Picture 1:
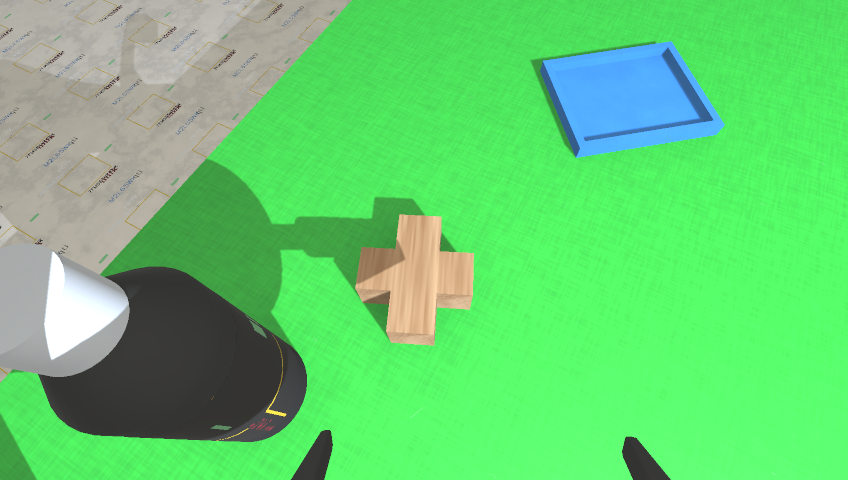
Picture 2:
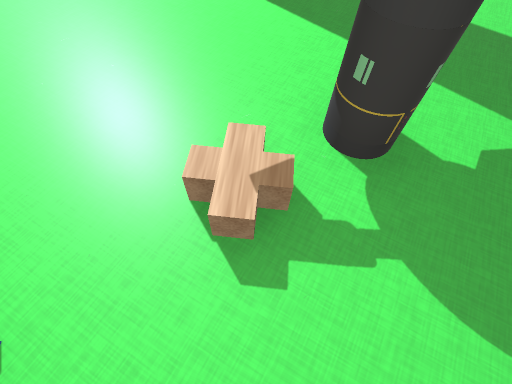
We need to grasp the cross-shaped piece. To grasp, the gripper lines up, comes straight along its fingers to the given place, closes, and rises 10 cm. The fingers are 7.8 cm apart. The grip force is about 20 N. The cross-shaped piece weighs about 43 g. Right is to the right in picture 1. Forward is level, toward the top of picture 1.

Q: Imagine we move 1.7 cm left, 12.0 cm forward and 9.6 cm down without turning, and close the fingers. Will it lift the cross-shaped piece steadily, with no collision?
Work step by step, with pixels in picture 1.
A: Open fingertips: (359, 222) and (489, 222)
Their height above the table: 2.2 cm
Way in: clear.
The fingers overlap it by 1.0 cm from their tips.
Width at the pads: 2.5 cm
Once gripped, the pads press on it head-on.
Weight: about 43 g
Center of mass: (416, 278)
The pads can hold that.
Answer: Yes.
